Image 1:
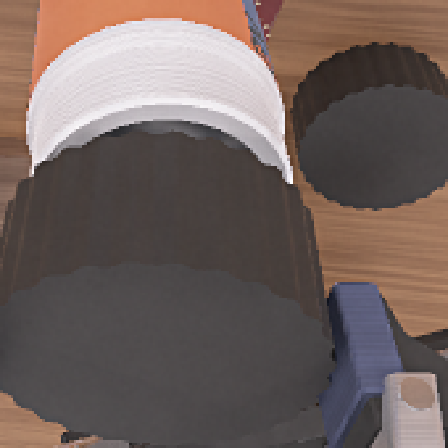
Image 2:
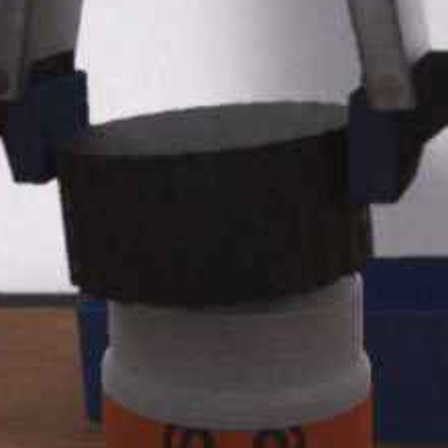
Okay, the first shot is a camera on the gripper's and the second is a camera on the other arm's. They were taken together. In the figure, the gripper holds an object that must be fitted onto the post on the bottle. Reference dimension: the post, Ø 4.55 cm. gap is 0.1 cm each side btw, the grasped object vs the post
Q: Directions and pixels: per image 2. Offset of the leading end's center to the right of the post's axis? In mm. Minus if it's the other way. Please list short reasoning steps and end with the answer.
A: Leading end at [219, 260], post at [233, 272]
Gap along the axis ≈ 3.7 mm
Pushed straight on, it lands at [219, 281]
Its miss has a component of 14.0 px to the left
Scale that way ≈ 5.63 px/mm
Offset = 14.0 / 5.63 = 2.5 mm
So: -2.5
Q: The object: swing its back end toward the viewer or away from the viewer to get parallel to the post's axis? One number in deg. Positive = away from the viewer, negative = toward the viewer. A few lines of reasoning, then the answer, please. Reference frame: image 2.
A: If it were straight, the object would be seen about 76° from end-on
It's seen about 75° from end-on
Its back end leans 76 - 75 = 1° toward the viewer, so its leading end points away from the viewer
So: 1
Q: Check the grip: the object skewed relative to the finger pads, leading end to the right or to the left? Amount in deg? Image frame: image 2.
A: right, 4°
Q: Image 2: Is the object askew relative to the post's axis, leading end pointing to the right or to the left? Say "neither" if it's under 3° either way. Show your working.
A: Leading end at [219, 260]
20 mm back along its center line: [208, 149]
If it were straight, that would be at [217, 148]
The difference has a component of 9.7 px to the left
At about 5.8 px/mm, that's 9.7 / 5.8 = 1.7 mm
Its back end leans asin(1.7 / 20) = 5° that way, so its leading end points to the right
So: right
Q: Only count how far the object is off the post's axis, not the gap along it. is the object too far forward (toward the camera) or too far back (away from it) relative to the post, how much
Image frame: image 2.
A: too far forward, 5.6 mm
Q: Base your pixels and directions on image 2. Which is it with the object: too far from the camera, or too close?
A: Too close to the camera, 5.6 mm.
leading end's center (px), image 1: [156, 240]
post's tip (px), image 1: [160, 201]
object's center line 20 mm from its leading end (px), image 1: [154, 343]
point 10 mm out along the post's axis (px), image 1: [164, 246]
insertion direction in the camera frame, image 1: [0.00, -0.65, 0.76]
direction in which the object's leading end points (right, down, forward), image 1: [0.08, -0.68, 0.73]
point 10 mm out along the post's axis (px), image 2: [232, 218]
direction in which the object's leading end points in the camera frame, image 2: [0.11, 0.98, 0.15]
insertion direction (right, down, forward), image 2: [0.03, 0.99, 0.15]
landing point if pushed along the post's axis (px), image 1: [155, 224]
